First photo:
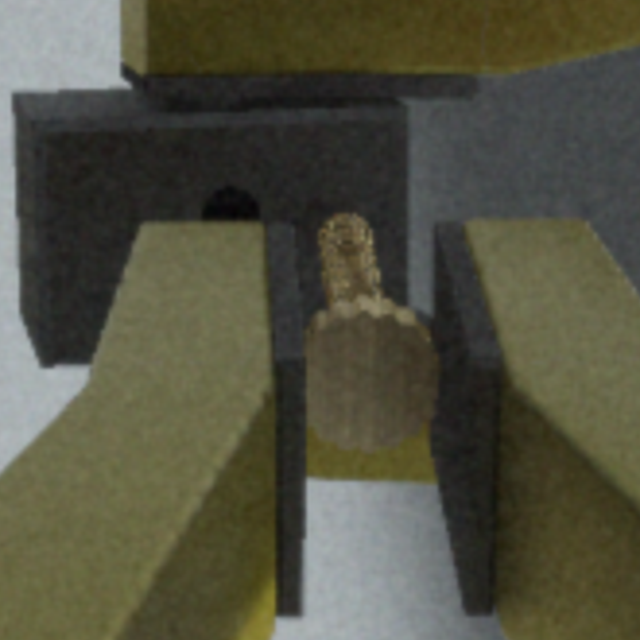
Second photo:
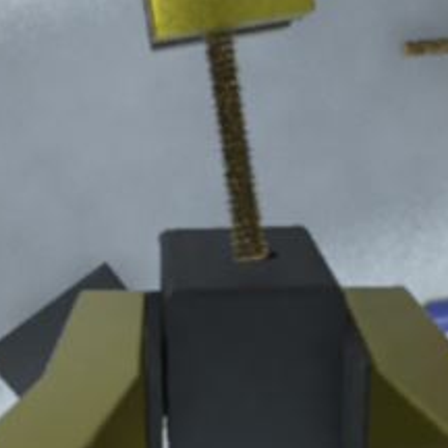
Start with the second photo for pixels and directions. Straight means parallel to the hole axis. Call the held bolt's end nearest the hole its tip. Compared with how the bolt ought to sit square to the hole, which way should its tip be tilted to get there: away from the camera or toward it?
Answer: Away from the camera
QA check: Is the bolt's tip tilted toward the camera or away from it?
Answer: The tip is tilted 8° toward the camera.
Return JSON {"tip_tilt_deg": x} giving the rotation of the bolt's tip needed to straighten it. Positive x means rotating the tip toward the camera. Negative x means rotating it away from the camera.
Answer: {"tip_tilt_deg": -8}
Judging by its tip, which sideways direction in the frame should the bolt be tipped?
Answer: Left
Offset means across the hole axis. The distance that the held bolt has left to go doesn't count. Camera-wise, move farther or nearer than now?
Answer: Farther
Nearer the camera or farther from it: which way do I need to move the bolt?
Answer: Farther from it.
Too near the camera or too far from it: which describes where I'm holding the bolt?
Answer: Too near the camera.
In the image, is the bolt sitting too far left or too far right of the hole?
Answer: Left
